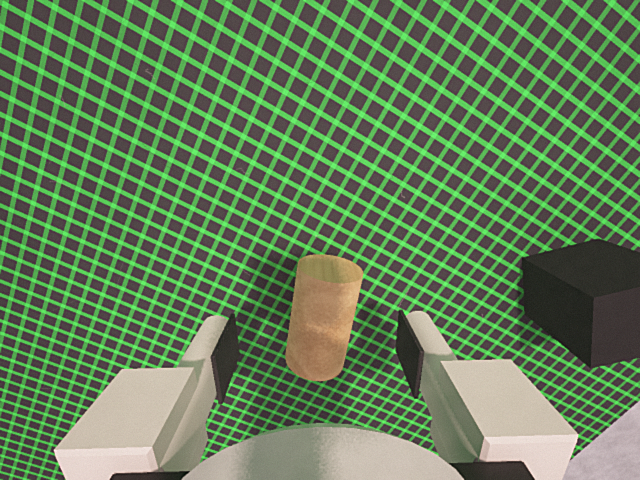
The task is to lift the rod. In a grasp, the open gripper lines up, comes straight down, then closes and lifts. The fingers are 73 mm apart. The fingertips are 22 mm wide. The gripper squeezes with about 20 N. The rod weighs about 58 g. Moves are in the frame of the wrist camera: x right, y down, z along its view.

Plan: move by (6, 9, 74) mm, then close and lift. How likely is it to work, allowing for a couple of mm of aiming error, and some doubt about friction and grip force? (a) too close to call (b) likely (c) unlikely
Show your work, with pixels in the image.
Open fingertips: (276, 312) and (377, 310)
Their height above the table: 9 mm
Way in: clear.
The fingers overlap it by 33 mm from their tips.
Width at the pads: 43 mm
Once gripped, the pads press on it about 5° from head-on.
Weight: about 58 g
Center of mass: (322, 315), 5 mm horizontally from the middle of where it's gripped
The pads can hold that.
Answer: b
